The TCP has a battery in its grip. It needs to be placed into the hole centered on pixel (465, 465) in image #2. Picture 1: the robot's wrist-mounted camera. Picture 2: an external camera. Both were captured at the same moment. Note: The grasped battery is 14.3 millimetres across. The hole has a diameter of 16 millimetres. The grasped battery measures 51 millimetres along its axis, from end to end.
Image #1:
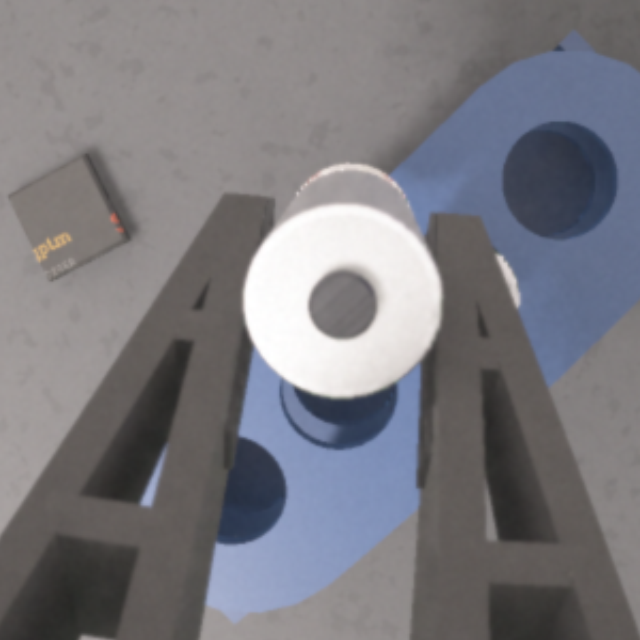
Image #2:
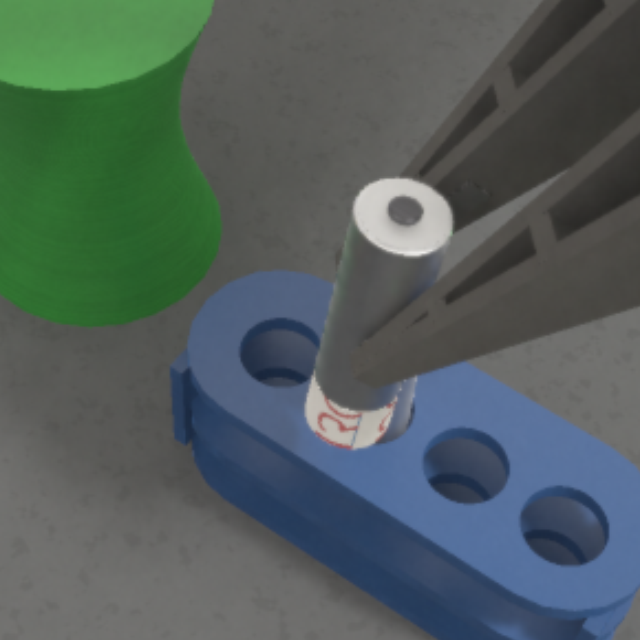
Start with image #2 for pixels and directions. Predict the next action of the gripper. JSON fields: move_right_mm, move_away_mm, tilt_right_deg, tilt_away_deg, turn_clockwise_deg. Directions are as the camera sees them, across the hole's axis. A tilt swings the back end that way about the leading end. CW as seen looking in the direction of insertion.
{"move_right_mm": 22.1, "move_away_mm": 7.3, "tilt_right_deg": -4, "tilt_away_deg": -4, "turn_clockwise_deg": 0}
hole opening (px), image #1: [338, 392]
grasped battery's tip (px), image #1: [350, 224]
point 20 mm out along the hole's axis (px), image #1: [330, 420]
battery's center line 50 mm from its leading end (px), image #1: [342, 303]
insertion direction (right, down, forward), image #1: [0.12, 0.13, 0.98]
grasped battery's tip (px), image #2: [347, 414]
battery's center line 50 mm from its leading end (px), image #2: [404, 213]
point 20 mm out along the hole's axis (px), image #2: [482, 406]
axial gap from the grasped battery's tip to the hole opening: 20.3 mm
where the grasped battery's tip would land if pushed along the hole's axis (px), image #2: [339, 473]
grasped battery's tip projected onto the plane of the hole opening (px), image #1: [356, 222]
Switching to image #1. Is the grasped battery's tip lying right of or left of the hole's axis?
right
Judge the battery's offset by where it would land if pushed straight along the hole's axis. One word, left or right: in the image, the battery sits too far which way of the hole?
right
